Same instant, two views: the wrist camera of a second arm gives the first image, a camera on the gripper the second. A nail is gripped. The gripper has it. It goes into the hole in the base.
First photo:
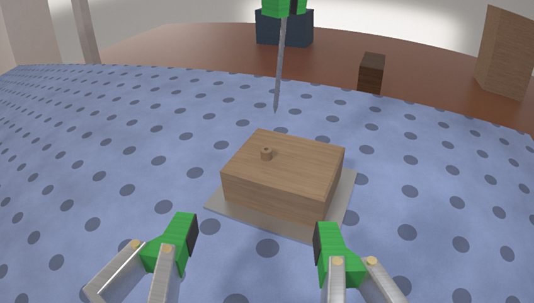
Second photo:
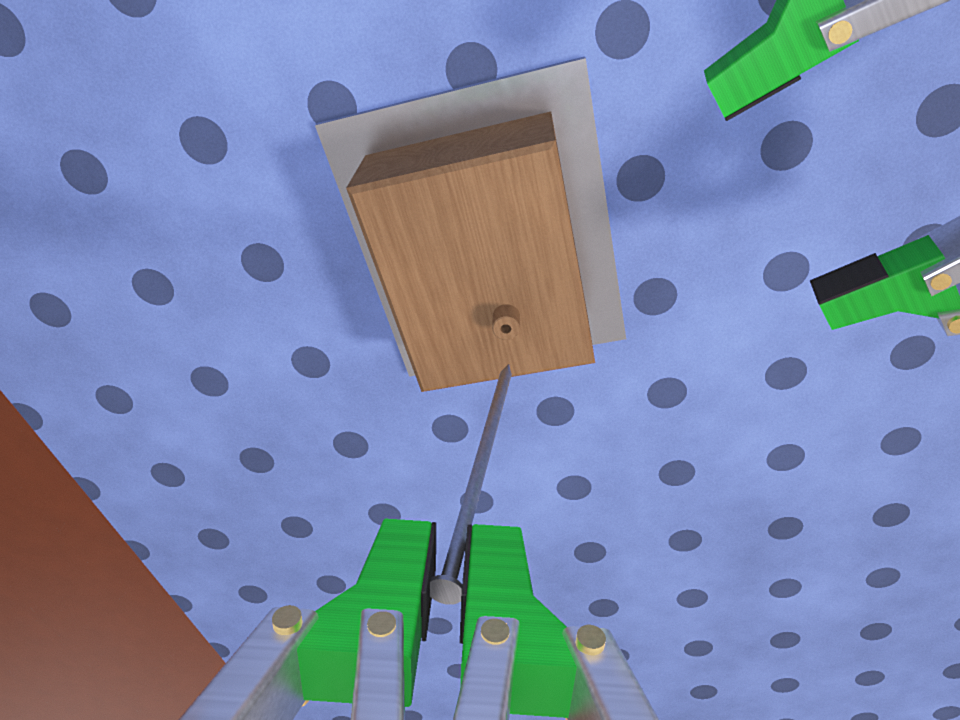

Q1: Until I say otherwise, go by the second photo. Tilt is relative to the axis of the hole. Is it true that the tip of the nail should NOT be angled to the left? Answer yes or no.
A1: no
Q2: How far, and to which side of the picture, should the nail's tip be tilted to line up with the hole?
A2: 8° to the left
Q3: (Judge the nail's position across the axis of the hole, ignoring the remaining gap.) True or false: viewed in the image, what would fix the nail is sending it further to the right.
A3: False
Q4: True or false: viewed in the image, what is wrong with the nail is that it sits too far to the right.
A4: True
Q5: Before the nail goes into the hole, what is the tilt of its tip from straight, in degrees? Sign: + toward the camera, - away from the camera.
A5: -2°
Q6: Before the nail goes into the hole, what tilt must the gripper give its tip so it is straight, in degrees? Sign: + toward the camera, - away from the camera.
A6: +2°
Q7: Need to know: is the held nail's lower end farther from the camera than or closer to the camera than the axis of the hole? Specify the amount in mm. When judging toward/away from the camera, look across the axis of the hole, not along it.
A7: closer, 9.6 mm
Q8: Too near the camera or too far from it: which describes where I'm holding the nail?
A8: Too near the camera.
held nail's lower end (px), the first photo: (274, 113)
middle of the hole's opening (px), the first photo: (266, 149)
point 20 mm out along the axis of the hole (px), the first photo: (265, 126)
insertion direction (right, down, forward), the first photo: [0.03, 0.80, 0.60]
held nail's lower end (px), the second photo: (508, 364)
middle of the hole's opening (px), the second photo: (505, 328)
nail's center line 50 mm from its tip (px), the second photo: (473, 489)
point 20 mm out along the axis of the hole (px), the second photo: (504, 364)
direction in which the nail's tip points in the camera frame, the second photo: [0.19, -0.54, 0.82]
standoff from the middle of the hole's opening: 33.8 mm
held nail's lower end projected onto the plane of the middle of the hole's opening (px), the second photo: (509, 303)
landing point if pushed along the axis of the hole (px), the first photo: (275, 154)
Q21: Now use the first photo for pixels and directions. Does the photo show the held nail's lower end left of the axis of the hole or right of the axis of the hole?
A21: right
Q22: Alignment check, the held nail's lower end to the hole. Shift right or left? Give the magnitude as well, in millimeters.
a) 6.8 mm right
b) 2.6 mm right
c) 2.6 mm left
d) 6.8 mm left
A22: d
